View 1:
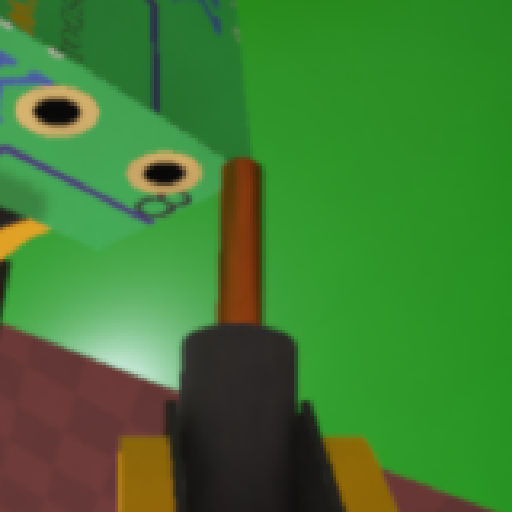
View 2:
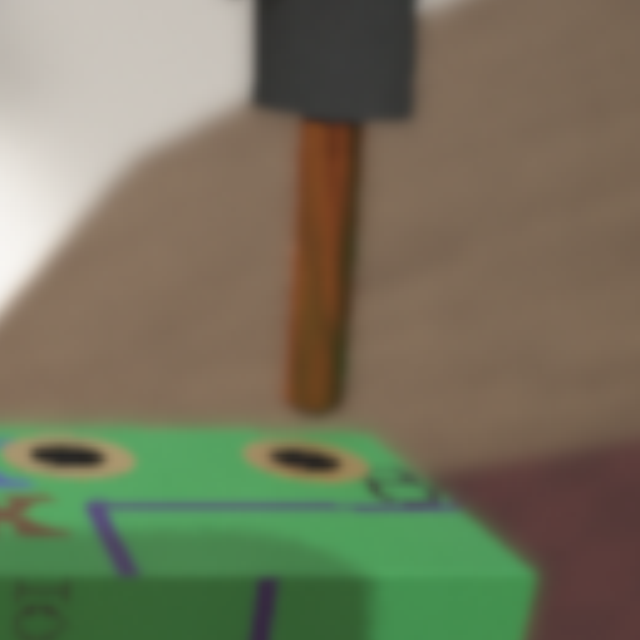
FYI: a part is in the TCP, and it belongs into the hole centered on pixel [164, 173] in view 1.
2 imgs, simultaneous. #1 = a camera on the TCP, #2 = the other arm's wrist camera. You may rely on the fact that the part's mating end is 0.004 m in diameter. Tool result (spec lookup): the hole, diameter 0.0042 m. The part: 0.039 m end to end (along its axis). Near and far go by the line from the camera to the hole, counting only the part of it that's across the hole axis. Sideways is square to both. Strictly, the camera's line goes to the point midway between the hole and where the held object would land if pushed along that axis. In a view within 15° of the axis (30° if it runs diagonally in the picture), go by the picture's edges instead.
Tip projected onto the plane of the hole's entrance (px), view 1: (241, 156)
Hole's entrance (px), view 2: (305, 460)
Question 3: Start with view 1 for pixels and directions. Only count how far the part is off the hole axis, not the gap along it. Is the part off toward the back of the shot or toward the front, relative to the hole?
Toward the front
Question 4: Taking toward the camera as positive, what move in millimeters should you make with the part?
-2 mm
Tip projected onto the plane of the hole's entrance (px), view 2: (310, 424)
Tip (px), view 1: (242, 165)
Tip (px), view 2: (312, 409)
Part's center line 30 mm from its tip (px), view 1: (234, 488)
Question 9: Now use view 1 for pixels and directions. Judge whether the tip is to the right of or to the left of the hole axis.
Right
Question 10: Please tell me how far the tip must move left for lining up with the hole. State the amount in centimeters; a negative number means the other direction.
0.7
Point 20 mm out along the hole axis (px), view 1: (168, 370)
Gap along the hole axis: 0.1 cm
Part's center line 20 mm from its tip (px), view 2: (333, 76)
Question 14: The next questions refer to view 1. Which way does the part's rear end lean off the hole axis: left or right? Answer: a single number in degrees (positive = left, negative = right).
4
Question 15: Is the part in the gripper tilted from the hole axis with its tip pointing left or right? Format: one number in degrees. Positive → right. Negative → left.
4
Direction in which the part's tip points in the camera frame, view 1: [0.07, -0.93, 0.36]
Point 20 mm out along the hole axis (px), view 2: (338, 94)
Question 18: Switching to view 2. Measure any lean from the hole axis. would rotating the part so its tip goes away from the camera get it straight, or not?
no
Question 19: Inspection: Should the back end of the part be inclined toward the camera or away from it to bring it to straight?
The back end should be inclined 4° away from the camera.
